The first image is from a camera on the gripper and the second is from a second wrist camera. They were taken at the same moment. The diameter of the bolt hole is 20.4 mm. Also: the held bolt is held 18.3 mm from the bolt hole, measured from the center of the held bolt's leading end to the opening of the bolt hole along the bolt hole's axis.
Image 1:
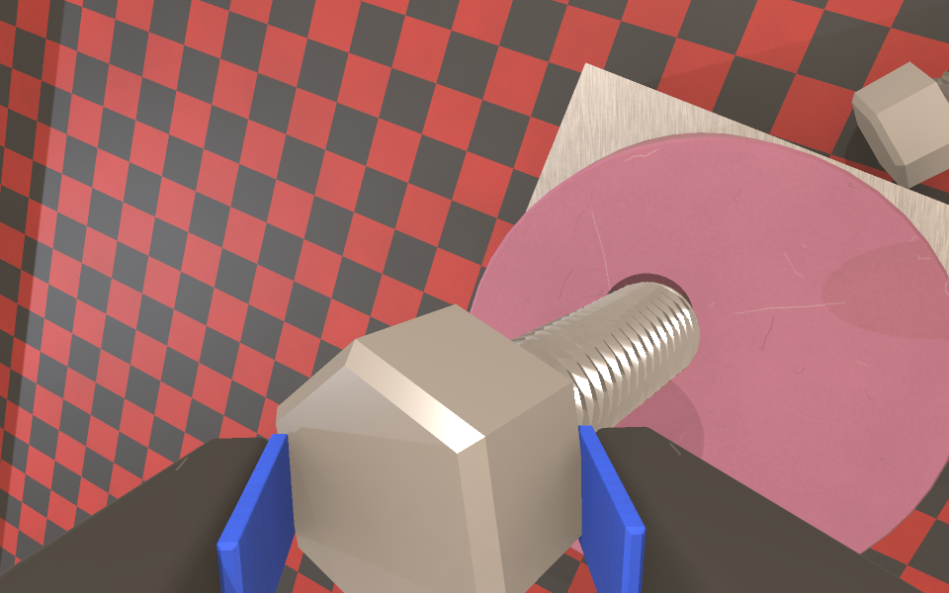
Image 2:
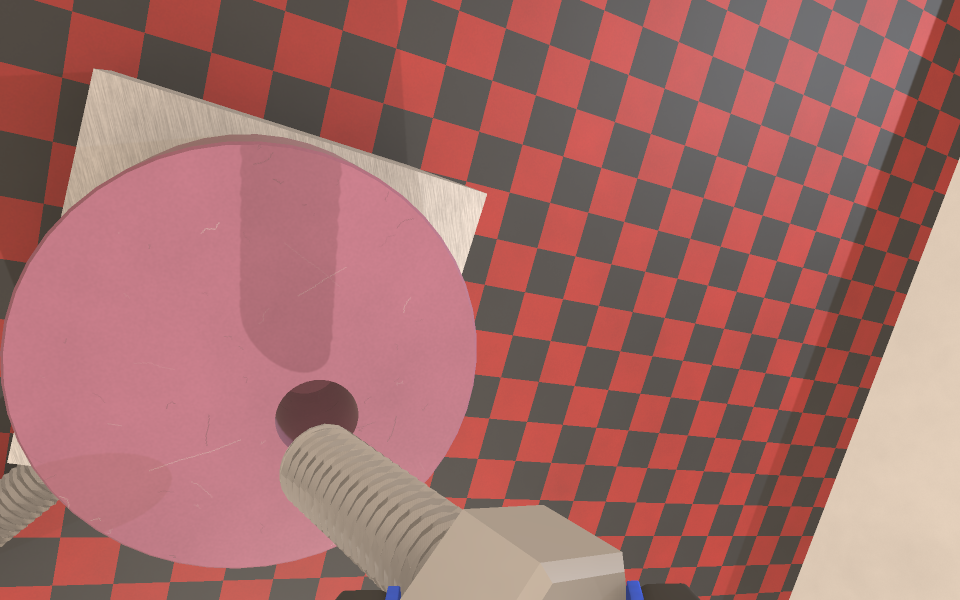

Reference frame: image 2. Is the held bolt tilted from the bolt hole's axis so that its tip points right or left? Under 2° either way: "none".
left
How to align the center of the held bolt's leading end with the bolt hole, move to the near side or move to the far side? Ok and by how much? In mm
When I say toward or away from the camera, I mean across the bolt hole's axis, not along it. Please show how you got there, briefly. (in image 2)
Image 2: tip at [318, 464], bolt hole at [317, 418]
Image 1: tip at [652, 329], bolt hole at [646, 317]
Let g be the gap along the axis, d the offset away from image 2's camera, and s the offset to the right in image 2
s ≈ -1.7 mm
In image 2 it looks 10.2 mm out along the axis: 0.41 g + 0.91 d + 0.01 s = 10.2
In image 1 it looks 2.1 mm out along the axis: 0.27 g - 0.96 d + 0.11 s = 2.1
Solving: g = 18.6 mm, d = 2.8 mm
Answer: near side, 2.8 mm
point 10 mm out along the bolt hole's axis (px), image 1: [645, 330]
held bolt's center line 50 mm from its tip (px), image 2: [448, 570]
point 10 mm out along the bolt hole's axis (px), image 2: [321, 435]
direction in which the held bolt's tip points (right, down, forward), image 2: [-0.63, -0.19, 0.75]
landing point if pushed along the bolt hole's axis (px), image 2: [312, 429]
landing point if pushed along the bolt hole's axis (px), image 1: [654, 305]
